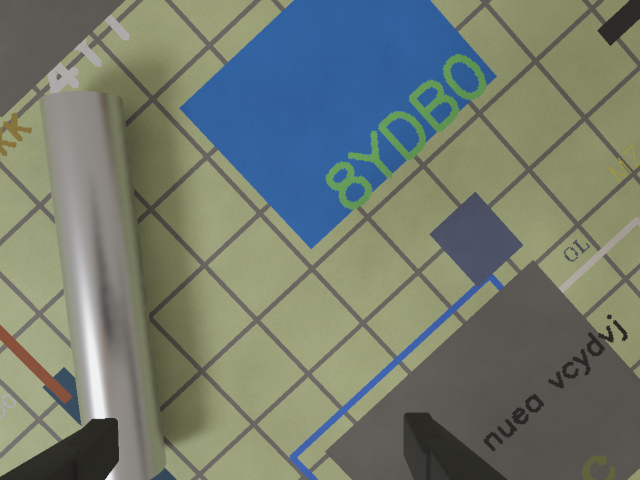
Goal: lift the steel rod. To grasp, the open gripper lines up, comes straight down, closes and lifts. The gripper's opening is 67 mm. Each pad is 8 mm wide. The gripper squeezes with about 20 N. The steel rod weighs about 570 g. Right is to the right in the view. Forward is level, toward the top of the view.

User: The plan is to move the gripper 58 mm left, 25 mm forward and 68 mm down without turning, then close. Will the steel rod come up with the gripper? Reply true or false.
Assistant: true
